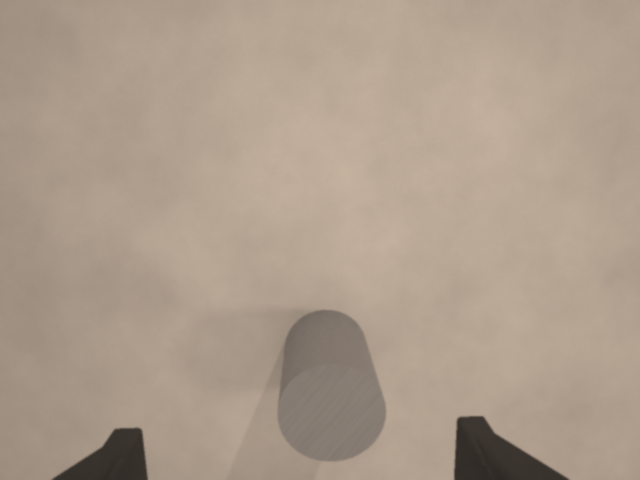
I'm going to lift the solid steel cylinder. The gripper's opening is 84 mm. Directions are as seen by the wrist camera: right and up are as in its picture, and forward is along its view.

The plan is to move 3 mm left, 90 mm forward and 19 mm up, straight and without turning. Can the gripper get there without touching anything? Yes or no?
Yes

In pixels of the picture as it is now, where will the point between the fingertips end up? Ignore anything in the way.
(304, 322)

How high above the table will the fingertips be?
31 mm

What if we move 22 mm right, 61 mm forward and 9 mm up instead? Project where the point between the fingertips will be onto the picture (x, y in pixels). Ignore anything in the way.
(362, 360)
